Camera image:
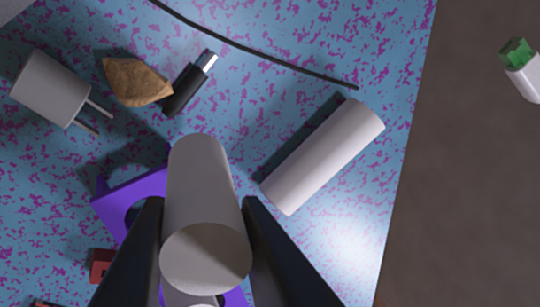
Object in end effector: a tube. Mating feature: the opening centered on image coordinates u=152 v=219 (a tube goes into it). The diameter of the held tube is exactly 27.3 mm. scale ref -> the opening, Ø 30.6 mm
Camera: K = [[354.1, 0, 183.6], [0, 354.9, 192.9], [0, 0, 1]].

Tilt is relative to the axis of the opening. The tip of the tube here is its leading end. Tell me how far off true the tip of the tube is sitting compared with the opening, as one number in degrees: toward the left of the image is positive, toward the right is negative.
-10°
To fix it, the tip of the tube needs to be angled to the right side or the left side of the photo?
It needs to be angled to the left side.
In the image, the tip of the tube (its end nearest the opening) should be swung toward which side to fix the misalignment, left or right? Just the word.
left
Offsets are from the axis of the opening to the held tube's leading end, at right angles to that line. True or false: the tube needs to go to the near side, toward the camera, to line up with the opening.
False
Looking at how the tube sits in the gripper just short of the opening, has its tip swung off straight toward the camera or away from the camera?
Its tip has swung 6° away from the camera.
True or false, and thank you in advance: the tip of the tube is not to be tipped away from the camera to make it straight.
True
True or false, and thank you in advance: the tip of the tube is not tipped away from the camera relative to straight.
False
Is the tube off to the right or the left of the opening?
It's off to the right.
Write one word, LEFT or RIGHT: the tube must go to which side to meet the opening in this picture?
LEFT
